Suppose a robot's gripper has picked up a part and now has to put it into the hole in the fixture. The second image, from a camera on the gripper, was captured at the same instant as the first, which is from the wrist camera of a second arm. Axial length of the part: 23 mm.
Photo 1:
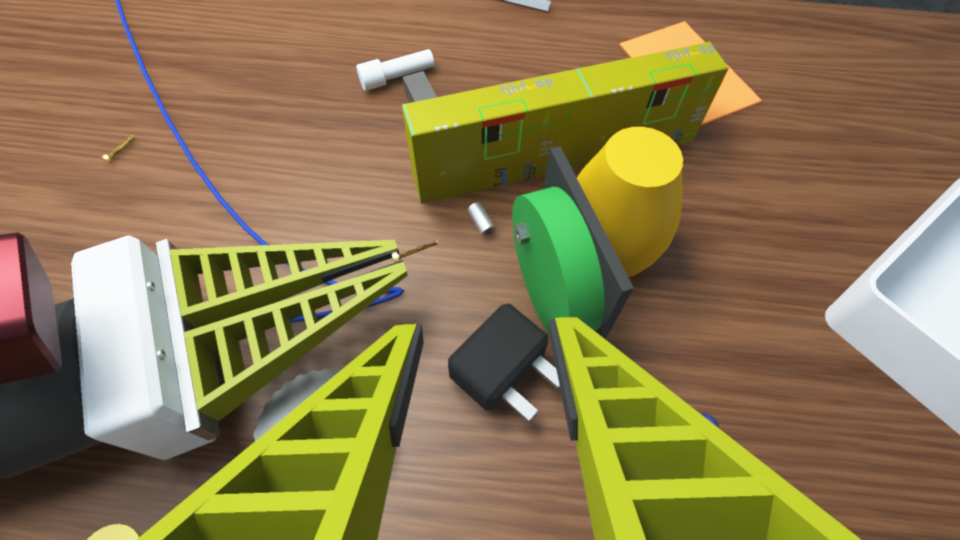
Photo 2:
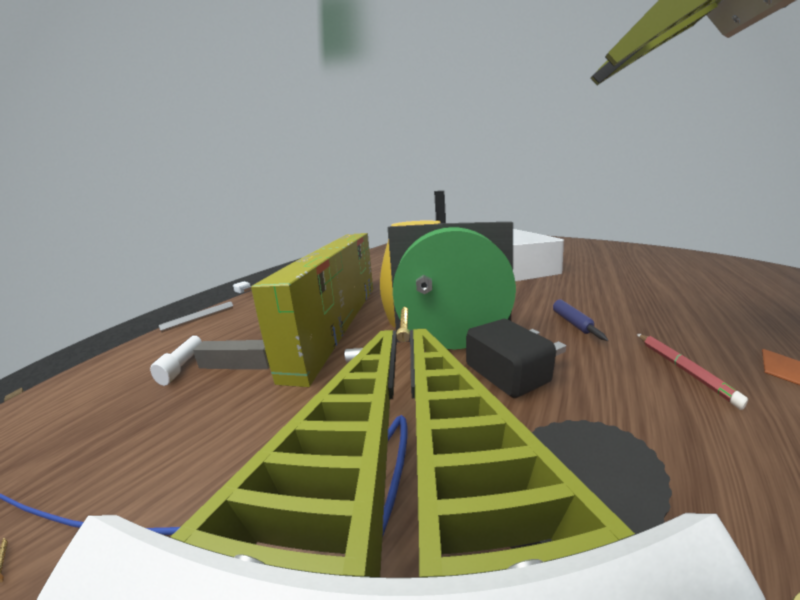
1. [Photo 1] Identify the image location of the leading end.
[437, 242]
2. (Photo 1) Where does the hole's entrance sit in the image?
[517, 234]
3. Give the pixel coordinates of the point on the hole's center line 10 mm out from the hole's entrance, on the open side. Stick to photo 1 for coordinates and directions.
[498, 240]
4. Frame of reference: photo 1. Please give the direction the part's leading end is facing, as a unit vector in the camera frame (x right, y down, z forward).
[0.93, -0.36, 0.06]
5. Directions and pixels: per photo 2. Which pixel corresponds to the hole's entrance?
[424, 285]
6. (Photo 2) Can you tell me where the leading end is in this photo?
[404, 310]
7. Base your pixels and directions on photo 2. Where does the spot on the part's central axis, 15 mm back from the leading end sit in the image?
[403, 327]
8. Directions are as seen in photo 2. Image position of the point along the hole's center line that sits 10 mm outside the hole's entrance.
[423, 291]
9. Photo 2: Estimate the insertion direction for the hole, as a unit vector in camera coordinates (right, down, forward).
[0.09, -0.33, 0.94]
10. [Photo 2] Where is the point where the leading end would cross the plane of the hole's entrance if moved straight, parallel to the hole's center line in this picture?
[410, 285]
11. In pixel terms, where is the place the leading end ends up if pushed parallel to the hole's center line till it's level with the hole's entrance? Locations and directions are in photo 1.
[512, 221]
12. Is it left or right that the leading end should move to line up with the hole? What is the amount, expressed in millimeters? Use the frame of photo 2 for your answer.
8.0 mm right
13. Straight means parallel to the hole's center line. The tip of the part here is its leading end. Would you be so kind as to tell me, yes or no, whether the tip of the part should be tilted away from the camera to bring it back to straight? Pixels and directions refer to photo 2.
Yes
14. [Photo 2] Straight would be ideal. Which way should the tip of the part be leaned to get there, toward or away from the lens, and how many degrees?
Away from the lens, 7°
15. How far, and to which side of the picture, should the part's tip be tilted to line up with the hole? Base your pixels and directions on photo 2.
3° to the right
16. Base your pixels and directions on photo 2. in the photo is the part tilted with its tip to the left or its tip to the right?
left
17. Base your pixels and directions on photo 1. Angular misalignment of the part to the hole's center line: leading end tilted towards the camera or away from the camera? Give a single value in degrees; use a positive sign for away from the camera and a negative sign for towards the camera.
-6
